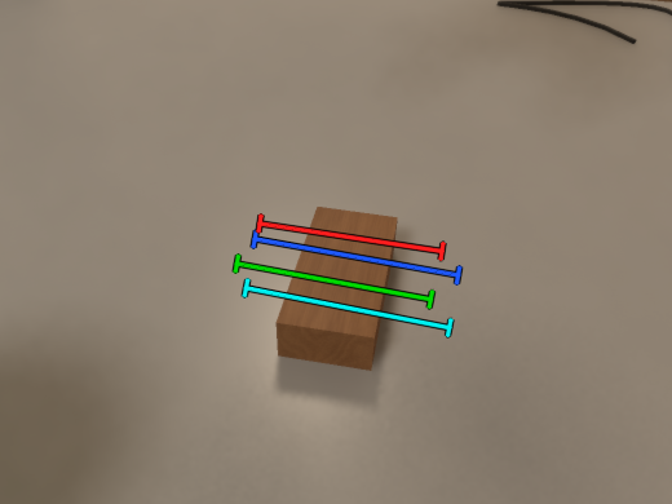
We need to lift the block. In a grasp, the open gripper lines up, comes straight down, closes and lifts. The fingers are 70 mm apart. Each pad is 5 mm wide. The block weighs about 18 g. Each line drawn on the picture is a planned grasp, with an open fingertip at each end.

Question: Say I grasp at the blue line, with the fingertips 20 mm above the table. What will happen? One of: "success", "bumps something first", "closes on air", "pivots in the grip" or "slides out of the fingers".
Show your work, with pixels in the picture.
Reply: Open fingertips: (254, 238) and (458, 275)
Way in: clear.
Between the pads: nothing. They close 4 mm short of it.
Answer: closes on air
